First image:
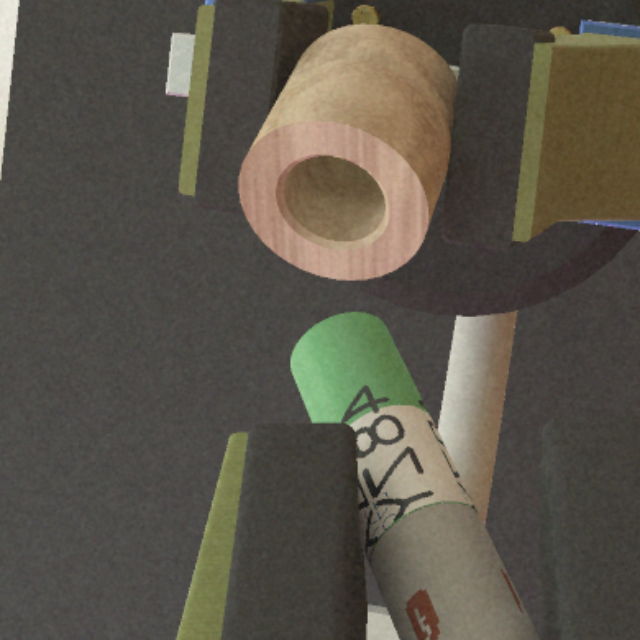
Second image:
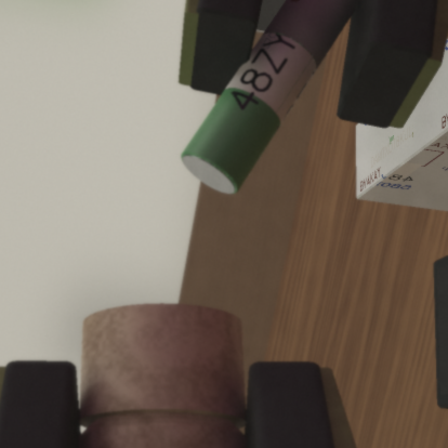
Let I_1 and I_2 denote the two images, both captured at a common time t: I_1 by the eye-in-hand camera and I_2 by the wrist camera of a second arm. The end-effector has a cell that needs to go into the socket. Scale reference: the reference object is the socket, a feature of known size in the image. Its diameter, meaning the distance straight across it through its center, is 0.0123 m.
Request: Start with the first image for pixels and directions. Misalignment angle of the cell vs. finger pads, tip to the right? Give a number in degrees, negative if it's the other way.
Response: -21

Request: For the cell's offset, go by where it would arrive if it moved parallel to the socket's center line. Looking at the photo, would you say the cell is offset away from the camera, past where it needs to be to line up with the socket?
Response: No

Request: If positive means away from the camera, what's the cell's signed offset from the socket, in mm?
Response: -2.4 mm
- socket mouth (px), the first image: (332, 203)
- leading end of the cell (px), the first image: (339, 348)
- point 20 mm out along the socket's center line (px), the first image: (281, 317)
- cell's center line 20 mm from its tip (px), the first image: (407, 502)
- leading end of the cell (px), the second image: (208, 174)
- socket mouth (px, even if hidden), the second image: (162, 325)
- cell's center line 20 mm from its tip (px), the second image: (273, 76)
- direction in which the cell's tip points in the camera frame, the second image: [-0.55, 0.77, -0.33]
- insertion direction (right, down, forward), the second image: [-0.01, 0.88, -0.47]
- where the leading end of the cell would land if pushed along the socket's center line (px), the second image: (212, 325)
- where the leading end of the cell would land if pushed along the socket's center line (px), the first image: (392, 210)
